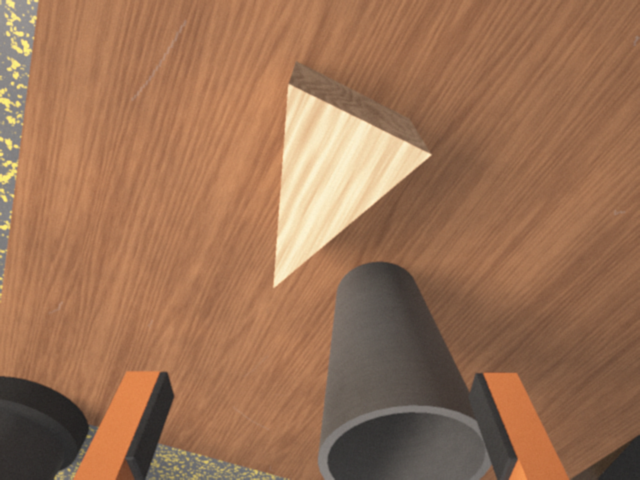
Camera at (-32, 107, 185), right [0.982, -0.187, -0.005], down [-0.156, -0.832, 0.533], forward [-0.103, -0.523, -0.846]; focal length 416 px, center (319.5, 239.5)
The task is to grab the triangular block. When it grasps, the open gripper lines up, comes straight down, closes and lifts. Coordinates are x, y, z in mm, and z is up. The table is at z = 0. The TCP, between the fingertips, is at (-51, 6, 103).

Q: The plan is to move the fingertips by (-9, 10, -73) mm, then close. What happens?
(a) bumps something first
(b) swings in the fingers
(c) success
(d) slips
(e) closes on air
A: c
